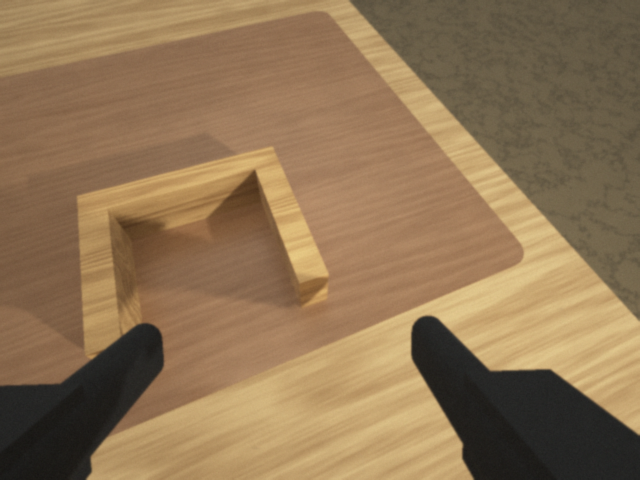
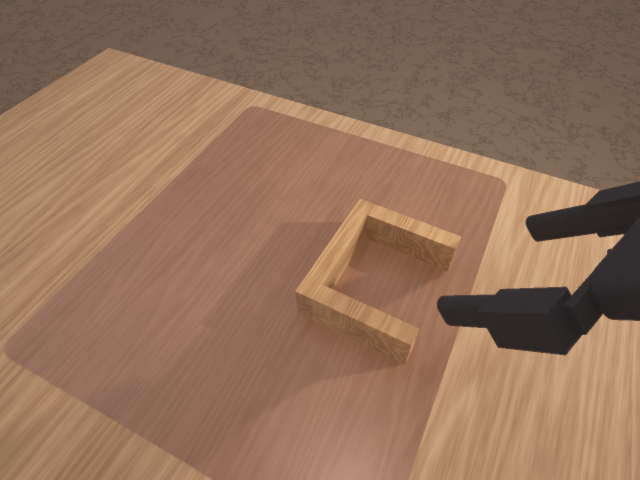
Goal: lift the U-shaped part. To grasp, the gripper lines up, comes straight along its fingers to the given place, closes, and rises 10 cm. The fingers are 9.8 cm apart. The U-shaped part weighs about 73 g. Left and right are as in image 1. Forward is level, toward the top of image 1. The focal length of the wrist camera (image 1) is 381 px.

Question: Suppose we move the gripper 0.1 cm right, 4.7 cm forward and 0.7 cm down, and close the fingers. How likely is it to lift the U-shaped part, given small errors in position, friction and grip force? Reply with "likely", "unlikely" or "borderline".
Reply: unlikely

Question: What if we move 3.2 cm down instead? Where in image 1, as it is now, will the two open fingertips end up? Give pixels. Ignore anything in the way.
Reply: (188, 369) and (396, 363)

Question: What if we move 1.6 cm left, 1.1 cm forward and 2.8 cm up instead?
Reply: (98, 292) and (378, 285)
